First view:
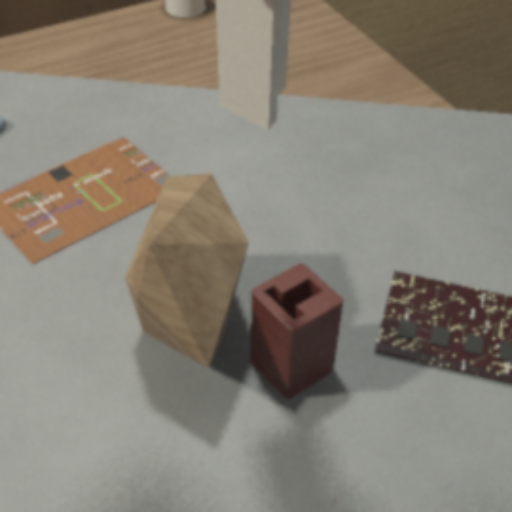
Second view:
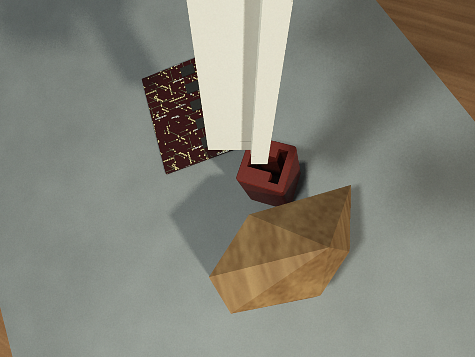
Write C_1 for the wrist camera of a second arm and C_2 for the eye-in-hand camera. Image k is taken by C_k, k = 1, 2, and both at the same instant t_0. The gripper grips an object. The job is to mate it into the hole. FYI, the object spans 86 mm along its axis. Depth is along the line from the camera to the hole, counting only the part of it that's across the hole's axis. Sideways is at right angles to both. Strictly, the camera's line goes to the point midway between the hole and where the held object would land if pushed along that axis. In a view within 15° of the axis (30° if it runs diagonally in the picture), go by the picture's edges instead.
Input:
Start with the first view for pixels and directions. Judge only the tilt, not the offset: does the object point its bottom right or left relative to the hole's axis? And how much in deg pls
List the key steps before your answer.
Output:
Bottom at (259, 99)
30 mm back along its center line: (261, 26)
If it were straight, that would be at (262, 11)
The difference has a component of 0.7 px right
At about 3.51 px/mm, that's 0.7 / 3.51 = 0.2 mm
Its upper end leans asin(0.2 / 30) = 0° that way
Answer: 0°
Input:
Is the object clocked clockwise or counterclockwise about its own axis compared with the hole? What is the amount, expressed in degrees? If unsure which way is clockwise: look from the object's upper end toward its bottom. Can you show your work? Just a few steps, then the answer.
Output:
Across its bottom, its midline runs from (235, 87) to (283, 111)
Matched to the hole, that would run from (242, 82) to (277, 117)
So it's rolled about 20° counterclockwise
Answer: counterclockwise, 20°
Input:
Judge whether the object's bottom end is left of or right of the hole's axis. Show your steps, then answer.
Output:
Bottom at (259, 99), hole at (297, 294)
Gap along the axis ≈ 79.7 mm
Pushed straight in, it lands at (254, 276)
Its miss has a component of 43.6 px left
Scale that way ≈ 2.66 px/mm
Offset = 43.6 / 2.66 = 16.4 mm
Answer: left
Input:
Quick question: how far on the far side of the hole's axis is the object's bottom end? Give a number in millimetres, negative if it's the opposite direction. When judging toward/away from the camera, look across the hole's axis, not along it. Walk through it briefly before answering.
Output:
The first view: bottom at (259, 99), hole at (297, 294)
The second view: bottom at (237, 137), hole at (266, 163)
Let g be the gap along the axis, d the offset away from the first view's camera, and s the offset to the right in the first view
s ≈ -16.4 mm
In the first view it looks 59.8 mm out along the axis: 0.68 g + 0.73 d + 0.03 s = 59.8
In the second view it looks -5.1 mm across the axis (right is positive): -0.98 d - 0.18 s = -5.1
Solving: g = 79.8 mm, d = 8.2 mm
Answer: +8.2
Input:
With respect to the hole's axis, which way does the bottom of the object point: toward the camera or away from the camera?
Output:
away
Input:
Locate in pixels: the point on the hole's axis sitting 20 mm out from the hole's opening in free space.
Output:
(300, 256)
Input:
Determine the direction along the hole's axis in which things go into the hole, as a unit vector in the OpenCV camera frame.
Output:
[-0.01, 0.70, 0.71]
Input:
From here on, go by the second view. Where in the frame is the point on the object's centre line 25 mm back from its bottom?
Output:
(237, 88)
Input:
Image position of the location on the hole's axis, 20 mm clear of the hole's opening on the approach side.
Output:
(260, 149)
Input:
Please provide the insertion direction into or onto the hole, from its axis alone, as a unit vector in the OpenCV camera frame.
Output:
[0.20, 0.28, 0.94]
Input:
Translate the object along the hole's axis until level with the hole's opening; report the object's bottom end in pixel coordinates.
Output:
(269, 198)
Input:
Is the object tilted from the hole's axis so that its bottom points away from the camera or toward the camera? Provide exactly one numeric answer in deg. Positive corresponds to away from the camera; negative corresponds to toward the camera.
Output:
-2
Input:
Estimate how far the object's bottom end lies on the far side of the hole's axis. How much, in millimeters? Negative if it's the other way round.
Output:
-17.4
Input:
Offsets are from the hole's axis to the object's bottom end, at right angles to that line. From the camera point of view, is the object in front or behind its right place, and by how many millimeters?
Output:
In front, 17.4 mm
